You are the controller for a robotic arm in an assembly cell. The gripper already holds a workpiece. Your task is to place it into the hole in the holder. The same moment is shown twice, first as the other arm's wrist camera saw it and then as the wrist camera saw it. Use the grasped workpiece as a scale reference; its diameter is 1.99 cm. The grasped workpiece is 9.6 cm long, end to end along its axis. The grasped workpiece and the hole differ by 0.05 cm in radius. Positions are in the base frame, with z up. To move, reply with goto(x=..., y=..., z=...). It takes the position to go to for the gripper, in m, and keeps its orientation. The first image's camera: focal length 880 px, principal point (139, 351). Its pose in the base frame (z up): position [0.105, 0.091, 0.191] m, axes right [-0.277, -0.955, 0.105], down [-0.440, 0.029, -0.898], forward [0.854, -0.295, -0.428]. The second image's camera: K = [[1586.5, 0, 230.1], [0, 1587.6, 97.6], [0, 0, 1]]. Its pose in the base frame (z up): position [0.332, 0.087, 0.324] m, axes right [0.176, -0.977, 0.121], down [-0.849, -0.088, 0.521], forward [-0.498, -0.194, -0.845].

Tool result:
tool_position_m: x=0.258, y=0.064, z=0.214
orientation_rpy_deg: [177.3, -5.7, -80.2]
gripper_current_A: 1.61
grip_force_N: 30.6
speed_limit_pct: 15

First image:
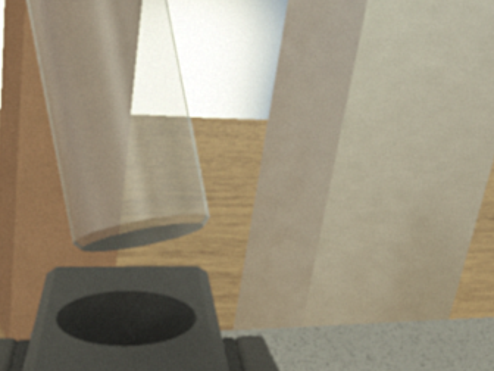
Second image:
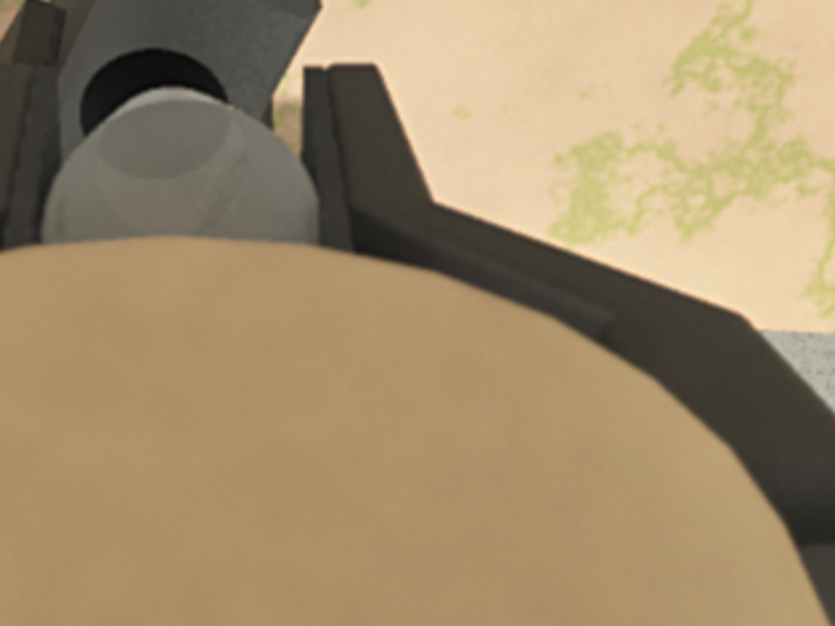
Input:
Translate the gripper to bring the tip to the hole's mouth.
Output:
goto(x=0.258, y=0.065, z=0.202)
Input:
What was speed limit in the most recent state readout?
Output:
15%
